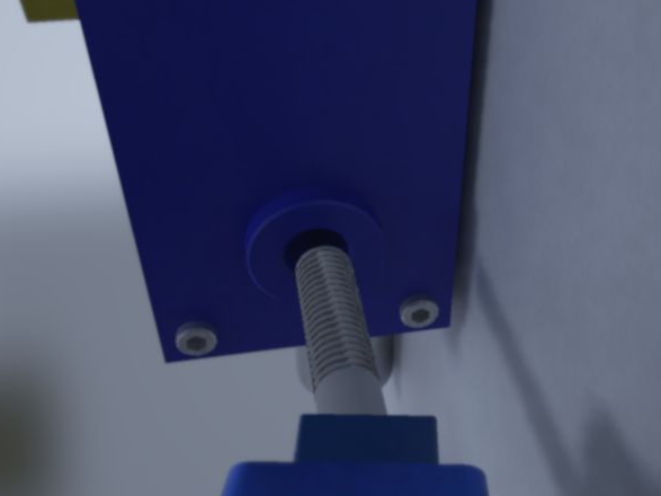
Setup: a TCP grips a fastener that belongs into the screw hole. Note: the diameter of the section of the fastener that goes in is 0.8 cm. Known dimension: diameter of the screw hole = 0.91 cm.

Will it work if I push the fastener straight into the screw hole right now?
Not yet. Swing the fastener's tail end 6 deg away from the camera, pivoting on its leading end. Move the fastener 0.6 mm left. Then guide it straight in.
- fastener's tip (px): (323, 268)
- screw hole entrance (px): (316, 257)
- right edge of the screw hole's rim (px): (348, 251)
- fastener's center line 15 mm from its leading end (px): (337, 338)
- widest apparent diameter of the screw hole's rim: 65 px
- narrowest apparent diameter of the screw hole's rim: 48 px
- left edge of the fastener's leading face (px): (296, 273)
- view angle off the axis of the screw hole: 42 deg
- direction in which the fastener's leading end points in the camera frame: [-0.19, -0.58, 0.79]
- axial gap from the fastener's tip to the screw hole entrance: 2.2 mm
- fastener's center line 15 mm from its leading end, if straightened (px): (338, 347)
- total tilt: 6 deg
